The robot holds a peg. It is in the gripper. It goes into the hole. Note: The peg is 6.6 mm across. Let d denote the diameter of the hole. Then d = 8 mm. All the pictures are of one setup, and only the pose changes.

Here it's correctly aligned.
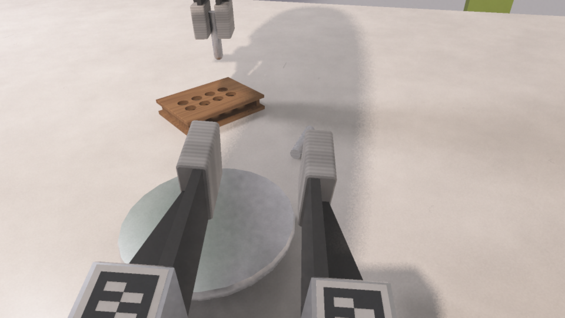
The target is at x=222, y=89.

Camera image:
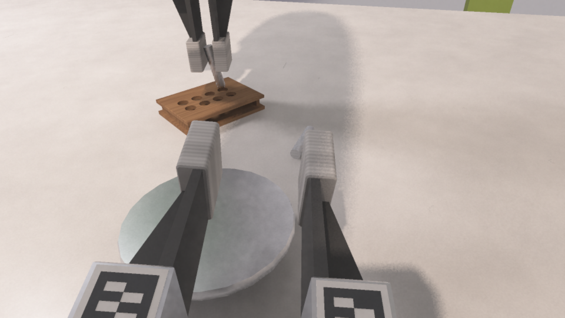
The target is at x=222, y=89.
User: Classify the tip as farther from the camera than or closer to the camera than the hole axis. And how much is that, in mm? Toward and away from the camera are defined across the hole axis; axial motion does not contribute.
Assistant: Closer, 2 mm

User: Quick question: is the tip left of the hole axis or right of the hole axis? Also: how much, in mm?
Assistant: 0 mm

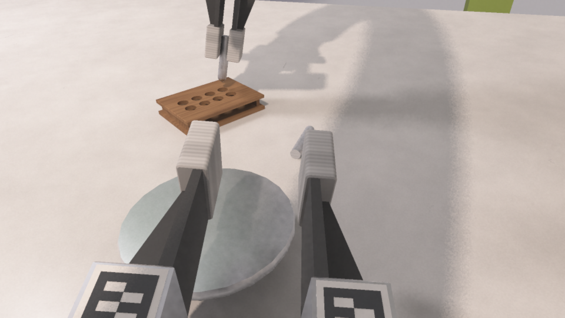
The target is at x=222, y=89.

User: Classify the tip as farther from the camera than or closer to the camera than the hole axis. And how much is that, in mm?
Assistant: 0 mm

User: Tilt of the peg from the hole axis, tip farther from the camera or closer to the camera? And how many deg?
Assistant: Closer, 6°

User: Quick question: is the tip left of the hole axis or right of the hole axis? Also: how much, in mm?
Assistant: 0 mm

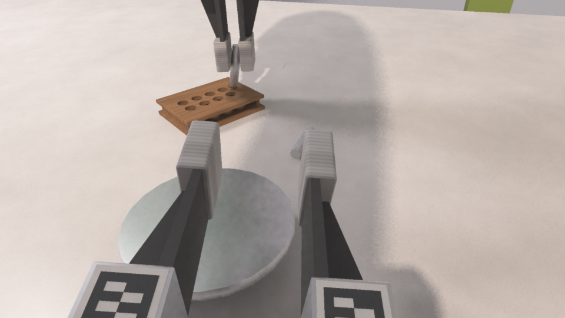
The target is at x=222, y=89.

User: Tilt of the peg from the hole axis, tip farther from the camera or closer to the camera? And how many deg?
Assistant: Closer, 1°

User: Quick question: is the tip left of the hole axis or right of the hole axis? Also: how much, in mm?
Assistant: Right, 8 mm

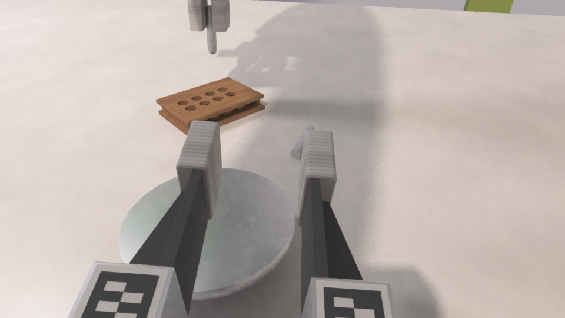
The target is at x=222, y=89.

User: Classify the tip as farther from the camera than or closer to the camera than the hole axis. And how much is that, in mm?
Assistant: Farther, 5 mm

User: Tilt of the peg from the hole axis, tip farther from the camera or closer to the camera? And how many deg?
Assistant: Closer, 3°

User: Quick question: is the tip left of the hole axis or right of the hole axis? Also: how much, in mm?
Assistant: Left, 4 mm

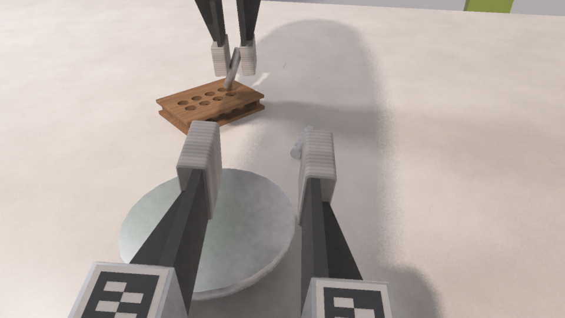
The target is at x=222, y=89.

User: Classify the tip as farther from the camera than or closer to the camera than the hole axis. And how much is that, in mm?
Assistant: Closer, 3 mm

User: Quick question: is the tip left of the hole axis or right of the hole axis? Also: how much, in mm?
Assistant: Right, 3 mm

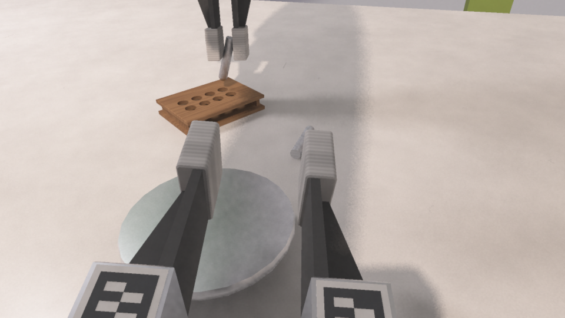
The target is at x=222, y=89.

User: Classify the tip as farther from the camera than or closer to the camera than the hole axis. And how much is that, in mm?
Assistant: Farther, 2 mm

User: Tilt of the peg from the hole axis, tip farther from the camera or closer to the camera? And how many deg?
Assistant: Farther, 3°

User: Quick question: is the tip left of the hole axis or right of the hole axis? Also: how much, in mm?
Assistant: Right, 1 mm

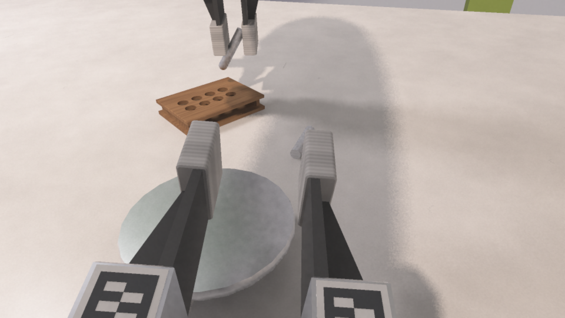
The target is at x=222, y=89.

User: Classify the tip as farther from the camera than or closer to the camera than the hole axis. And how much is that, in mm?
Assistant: Farther, 4 mm

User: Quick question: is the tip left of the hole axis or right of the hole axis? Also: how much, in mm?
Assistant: Right, 1 mm
